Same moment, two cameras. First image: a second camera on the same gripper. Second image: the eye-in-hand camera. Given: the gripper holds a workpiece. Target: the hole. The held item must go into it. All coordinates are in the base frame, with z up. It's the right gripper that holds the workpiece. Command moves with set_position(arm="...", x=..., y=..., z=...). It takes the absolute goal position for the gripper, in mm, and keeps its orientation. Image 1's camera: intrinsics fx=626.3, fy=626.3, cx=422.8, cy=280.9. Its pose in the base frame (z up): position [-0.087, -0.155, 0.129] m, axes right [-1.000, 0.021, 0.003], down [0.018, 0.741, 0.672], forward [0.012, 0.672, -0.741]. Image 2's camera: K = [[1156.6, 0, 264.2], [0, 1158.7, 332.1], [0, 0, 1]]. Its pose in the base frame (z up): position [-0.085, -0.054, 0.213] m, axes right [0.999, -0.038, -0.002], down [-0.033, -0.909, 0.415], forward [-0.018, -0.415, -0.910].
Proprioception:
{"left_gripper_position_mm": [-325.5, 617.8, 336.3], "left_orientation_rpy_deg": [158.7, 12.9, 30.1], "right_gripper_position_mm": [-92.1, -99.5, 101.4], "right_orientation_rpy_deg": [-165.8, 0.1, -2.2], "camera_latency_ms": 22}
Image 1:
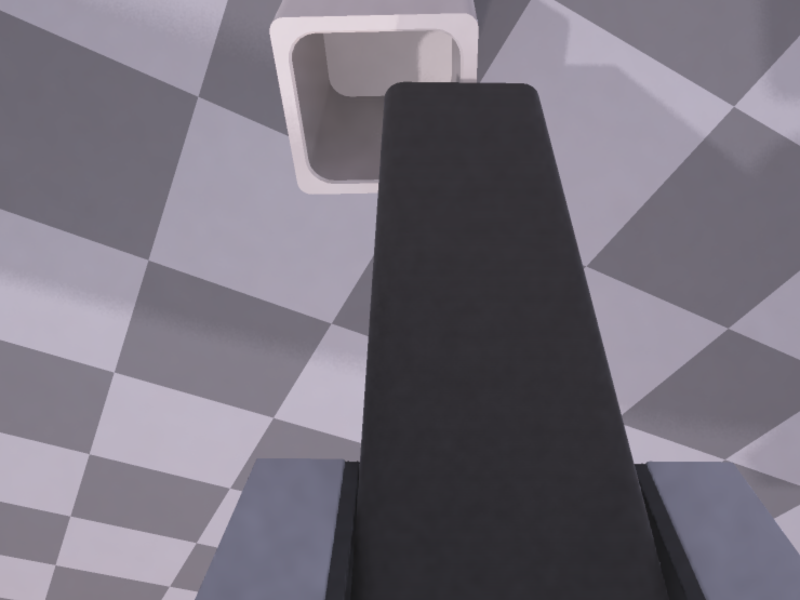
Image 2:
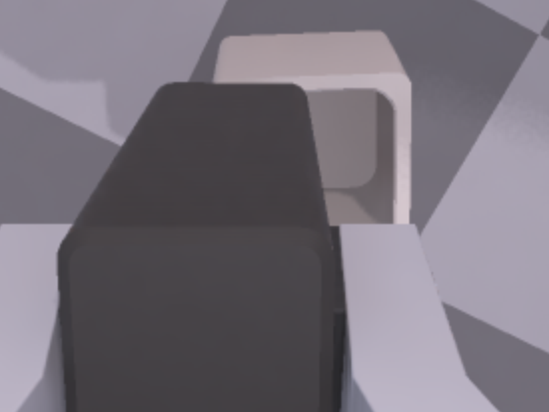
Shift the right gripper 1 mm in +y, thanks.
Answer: set_position(arm="right", x=-92.1, y=-98.5, z=101.4)
